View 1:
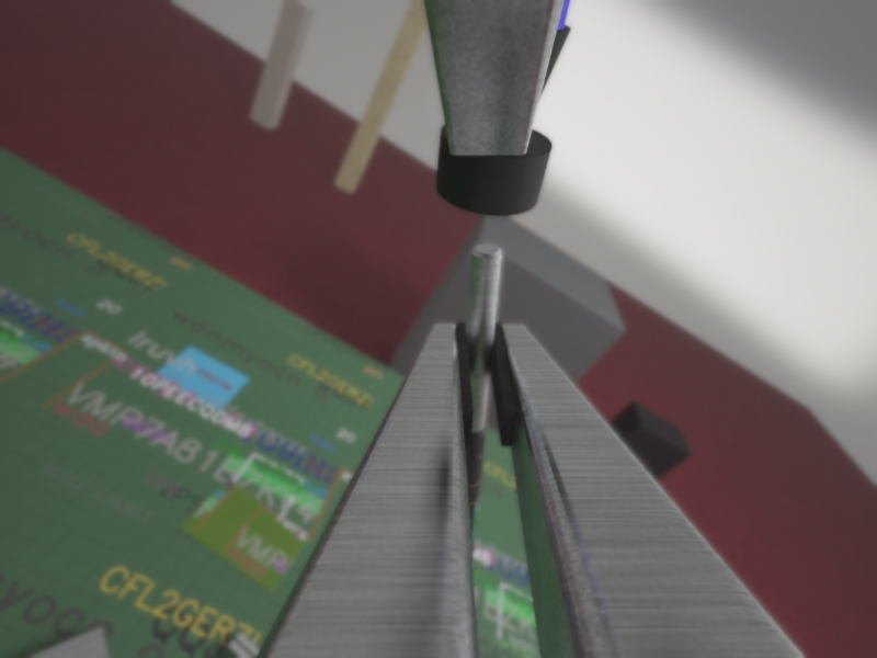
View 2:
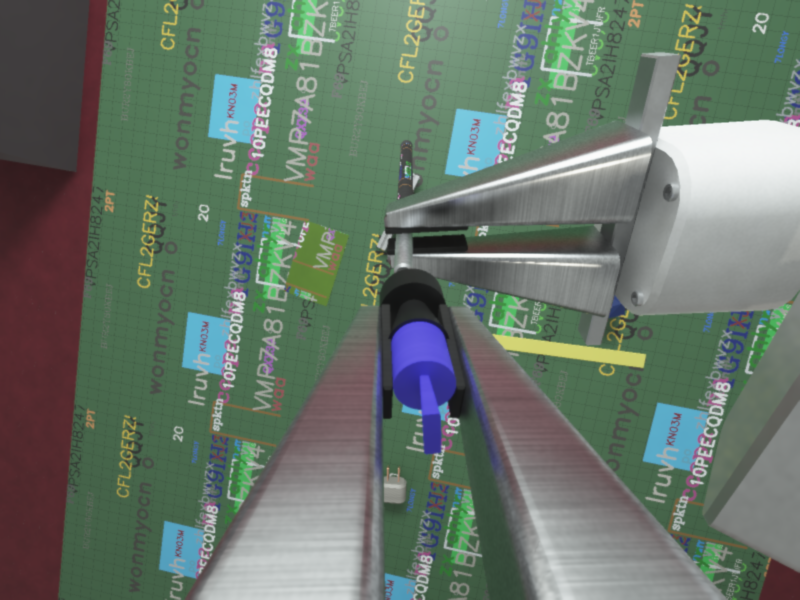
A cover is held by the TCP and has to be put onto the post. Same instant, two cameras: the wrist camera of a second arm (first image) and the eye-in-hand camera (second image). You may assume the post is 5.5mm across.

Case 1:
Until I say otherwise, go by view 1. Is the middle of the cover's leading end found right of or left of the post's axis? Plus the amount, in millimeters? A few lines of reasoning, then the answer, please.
Leading end at (486, 192), post at (487, 248)
Gap along the axis ≈ 11.0 mm
Pushed straight on, it lands at (482, 253)
Its miss has a component of 4.6 px left
Scale that way ≈ 5.64 px/mm
Offset = 4.6 / 5.64 = 0.8 mm
=> 0.8 mm left
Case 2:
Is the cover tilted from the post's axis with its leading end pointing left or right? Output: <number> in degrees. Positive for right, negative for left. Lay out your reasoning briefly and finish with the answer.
Leading end at (486, 192)
10 mm back along its center line: (498, 127)
If it were straight, that would be at (491, 125)
The difference has a component of 7.2 px right
At about 6.85 px/mm, that's 7.2 / 6.85 = 1.1 mm
Its rear end leans asin(1.1 / 10) = 6° that way, so its leading end points left
=> -6
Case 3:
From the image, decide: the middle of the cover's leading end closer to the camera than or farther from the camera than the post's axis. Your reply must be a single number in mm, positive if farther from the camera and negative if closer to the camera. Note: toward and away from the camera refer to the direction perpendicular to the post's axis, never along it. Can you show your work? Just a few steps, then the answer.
View 1: leading end at (486, 192), post at (487, 248)
View 2: leading end at (410, 296), post at (403, 273)
Let g be the gap along the axis, d the offset away from view 1's camera, and s the offset to the right in view 1
s ≈ -0.8 mm
In view 1 it looks 8.8 mm out along the axis: 0.89 g + 0.45 d = 8.8
In view 2 it looks 2.2 mm across the axis (right is positive): -1.0 d + 0.04 s = 2.2
Solving: g = 11.0 mm, d = -2.2 mm
=> -2.2
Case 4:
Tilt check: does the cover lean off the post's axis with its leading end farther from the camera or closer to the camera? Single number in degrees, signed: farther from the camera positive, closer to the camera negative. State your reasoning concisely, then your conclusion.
If it were straight, the cover would be seen about 70° from end-on
It's seen about 66° from end-on
Its rear end leans 70 - 66 = 4° closer to the camera, so its leading end points farther from the camera
=> 4
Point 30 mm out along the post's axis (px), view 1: (502, 51)
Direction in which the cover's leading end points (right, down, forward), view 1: [-0.10, 0.74, 0.67]
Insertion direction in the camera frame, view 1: [0.00, 0.79, 0.62]
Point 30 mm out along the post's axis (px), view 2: (401, 339)
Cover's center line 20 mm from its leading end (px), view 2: (417, 338)
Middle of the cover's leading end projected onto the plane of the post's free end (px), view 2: (410, 275)
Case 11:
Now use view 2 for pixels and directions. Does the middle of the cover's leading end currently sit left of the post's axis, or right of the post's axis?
Right
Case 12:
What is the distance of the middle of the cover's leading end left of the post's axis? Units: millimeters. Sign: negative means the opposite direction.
-2.2
